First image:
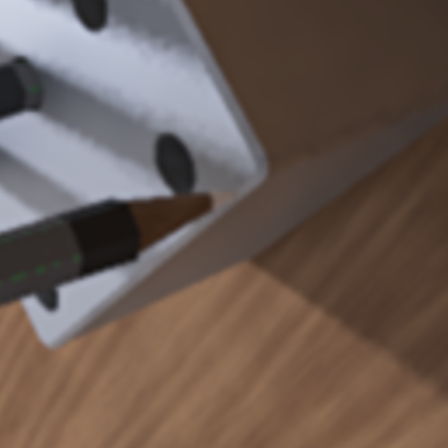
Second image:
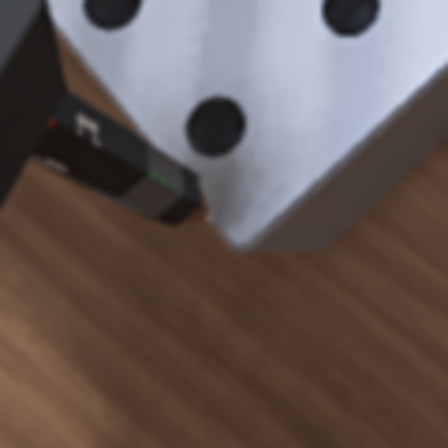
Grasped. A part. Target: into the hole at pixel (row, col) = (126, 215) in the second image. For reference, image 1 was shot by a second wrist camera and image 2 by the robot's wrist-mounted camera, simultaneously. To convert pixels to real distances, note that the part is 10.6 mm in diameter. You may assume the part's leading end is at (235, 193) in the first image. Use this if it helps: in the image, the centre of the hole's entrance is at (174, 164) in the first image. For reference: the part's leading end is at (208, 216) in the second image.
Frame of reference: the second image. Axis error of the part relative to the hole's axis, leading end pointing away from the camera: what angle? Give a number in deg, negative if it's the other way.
-1
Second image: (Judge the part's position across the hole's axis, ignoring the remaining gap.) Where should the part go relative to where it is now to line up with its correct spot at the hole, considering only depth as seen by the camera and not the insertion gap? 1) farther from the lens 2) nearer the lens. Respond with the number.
1
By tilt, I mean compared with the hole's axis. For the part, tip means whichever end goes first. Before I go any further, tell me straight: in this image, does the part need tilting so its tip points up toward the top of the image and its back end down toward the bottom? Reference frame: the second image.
Yes
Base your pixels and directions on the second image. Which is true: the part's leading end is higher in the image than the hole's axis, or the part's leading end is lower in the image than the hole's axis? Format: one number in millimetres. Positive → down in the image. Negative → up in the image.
+15.7
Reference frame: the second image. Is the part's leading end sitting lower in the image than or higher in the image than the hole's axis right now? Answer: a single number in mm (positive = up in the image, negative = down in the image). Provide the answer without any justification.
-15.7
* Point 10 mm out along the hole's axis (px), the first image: (127, 182)
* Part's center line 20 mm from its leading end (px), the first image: (126, 228)
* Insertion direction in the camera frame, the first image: [0.77, -0.31, 0.56]
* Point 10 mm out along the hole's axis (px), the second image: (198, 122)
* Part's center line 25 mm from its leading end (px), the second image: (164, 191)
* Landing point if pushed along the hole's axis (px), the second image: (209, 216)
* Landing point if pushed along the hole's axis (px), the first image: (236, 192)
